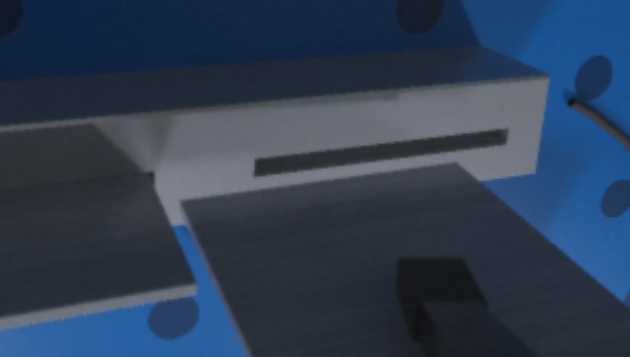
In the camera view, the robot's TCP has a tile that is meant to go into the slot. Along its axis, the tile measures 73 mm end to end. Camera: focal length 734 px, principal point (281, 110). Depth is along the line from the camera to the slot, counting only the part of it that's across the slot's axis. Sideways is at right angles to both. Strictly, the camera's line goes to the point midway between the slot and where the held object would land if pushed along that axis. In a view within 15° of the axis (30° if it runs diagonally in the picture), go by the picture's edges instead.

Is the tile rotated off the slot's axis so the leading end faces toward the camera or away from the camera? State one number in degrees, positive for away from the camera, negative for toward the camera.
-5
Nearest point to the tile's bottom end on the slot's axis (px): (411, 169)
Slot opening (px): (388, 151)
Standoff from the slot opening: 11.2 mm

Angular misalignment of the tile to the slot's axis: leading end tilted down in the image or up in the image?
Up

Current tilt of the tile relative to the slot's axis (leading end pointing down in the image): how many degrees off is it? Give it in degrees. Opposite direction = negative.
-3
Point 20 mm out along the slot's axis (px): (431, 184)
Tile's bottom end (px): (327, 184)

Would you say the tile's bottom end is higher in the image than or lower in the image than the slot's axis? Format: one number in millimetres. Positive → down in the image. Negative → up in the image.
15.4

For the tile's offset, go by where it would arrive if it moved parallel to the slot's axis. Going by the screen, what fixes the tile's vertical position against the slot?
Bring it higher
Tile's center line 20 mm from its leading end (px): (367, 233)
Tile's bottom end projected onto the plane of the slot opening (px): (308, 164)
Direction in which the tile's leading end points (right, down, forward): [-0.36, -0.41, 0.84]
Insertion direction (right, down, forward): [-0.34, -0.32, 0.88]

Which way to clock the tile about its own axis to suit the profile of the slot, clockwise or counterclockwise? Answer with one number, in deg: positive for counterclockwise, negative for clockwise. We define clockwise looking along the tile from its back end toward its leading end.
0
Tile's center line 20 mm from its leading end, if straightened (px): (366, 225)

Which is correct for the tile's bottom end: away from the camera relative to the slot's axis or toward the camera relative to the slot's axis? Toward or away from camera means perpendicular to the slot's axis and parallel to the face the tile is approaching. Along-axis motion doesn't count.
Toward
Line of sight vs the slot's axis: 36 degrees
